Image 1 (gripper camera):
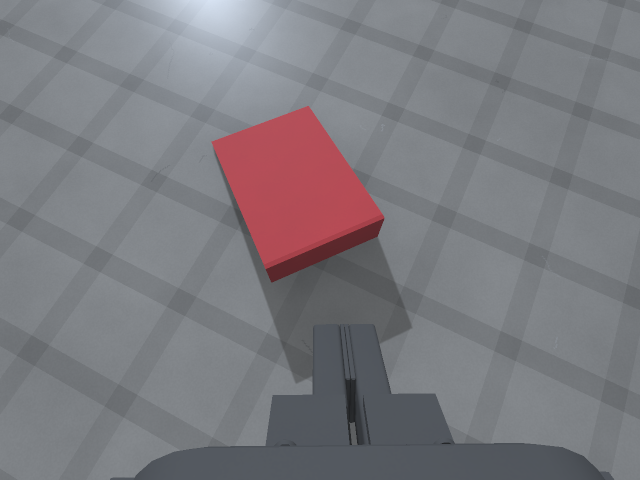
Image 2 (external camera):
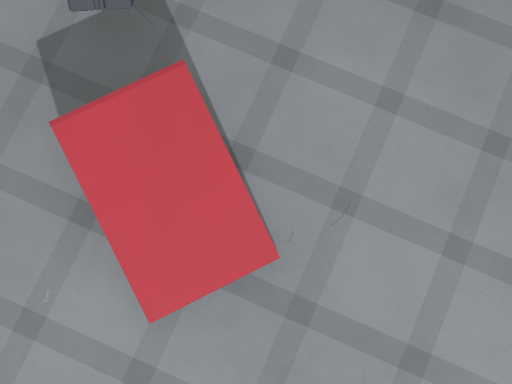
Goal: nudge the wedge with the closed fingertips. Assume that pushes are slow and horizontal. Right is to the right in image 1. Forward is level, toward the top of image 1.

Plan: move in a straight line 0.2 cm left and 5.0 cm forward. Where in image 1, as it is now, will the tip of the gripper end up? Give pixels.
(335, 223)

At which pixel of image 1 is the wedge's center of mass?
(299, 198)

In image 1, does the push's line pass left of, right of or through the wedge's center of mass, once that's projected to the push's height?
Right of it

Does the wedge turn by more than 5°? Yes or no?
Yes
